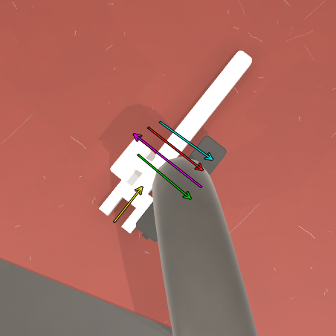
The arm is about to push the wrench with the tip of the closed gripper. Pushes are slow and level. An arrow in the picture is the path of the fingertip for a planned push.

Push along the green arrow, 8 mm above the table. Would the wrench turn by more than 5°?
Yes
